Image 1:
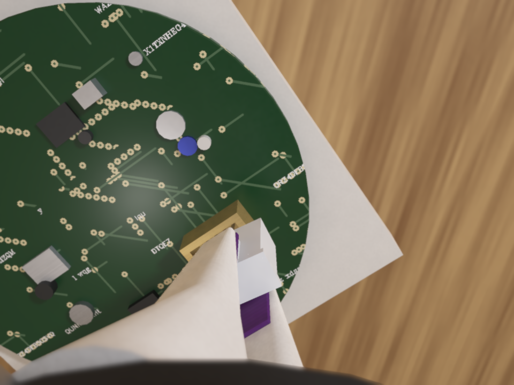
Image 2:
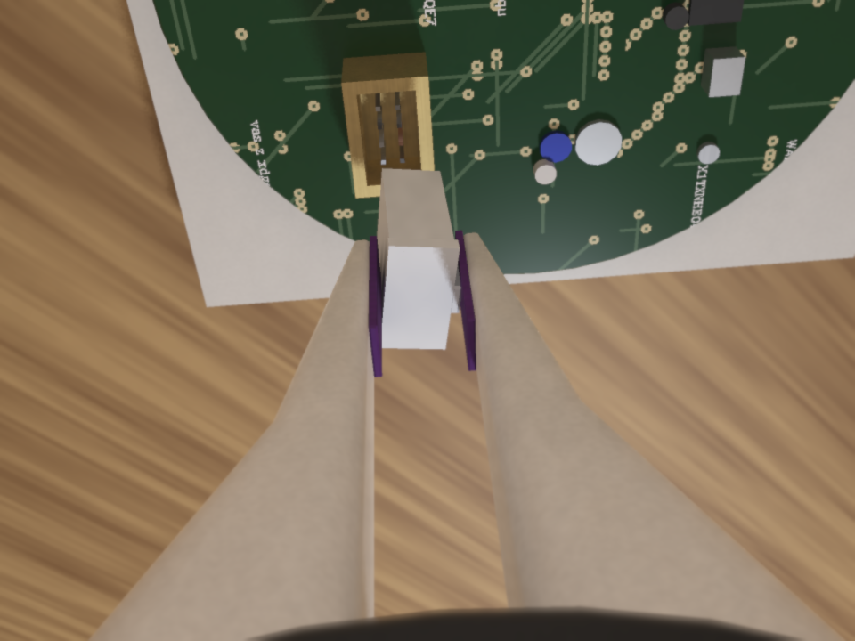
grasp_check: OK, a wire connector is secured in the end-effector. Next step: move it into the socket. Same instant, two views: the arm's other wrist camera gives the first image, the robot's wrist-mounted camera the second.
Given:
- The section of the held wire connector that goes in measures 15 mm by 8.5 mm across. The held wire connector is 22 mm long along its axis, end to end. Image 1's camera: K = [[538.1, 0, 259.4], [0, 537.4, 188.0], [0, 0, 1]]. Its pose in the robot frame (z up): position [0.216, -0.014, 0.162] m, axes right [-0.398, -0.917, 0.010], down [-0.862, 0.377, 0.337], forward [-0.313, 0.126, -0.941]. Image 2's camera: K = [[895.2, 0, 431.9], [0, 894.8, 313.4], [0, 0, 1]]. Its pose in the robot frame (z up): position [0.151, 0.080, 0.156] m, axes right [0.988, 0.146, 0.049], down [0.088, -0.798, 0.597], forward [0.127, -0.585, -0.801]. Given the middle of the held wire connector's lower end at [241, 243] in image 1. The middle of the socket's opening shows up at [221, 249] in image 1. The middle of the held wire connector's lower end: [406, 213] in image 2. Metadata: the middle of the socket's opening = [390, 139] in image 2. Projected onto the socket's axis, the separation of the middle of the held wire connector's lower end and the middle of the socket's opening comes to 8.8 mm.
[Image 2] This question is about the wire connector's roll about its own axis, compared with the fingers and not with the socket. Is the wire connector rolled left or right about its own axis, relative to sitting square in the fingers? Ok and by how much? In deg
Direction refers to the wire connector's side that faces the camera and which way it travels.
Right, 8°
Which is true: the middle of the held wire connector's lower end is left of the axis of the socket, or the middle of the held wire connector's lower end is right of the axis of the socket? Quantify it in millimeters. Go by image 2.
Right, 2 mm
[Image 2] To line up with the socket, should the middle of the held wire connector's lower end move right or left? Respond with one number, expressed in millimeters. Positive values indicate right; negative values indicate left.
-2
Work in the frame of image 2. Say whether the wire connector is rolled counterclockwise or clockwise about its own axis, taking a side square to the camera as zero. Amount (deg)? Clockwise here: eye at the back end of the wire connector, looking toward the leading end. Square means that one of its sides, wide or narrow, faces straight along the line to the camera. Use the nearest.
Clockwise, 11°
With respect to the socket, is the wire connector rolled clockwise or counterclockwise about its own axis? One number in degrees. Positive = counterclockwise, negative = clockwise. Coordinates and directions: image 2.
-9
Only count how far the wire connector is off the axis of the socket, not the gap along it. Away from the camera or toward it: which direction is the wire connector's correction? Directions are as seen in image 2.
Toward the camera.
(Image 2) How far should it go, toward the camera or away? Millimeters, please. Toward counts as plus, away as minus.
+8 mm
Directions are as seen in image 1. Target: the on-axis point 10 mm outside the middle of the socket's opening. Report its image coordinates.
[219, 266]
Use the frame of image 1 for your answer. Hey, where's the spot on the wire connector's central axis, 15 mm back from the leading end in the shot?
[239, 269]
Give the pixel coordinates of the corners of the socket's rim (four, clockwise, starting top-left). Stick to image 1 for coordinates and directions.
[189, 252], [235, 222], [254, 246], [209, 275]
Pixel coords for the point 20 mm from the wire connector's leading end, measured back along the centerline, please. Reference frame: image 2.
[417, 290]
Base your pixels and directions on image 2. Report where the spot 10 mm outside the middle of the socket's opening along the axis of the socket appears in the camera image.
[391, 170]
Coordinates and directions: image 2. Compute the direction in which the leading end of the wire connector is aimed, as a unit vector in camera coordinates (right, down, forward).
[-0.09, -0.60, 0.79]
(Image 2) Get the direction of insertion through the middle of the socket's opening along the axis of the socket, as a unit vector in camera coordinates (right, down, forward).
[-0.05, -0.60, 0.80]
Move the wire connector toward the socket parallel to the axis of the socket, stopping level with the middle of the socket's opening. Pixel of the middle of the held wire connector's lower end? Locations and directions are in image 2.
[405, 185]
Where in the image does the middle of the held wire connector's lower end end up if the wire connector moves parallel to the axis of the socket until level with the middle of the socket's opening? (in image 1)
[242, 229]
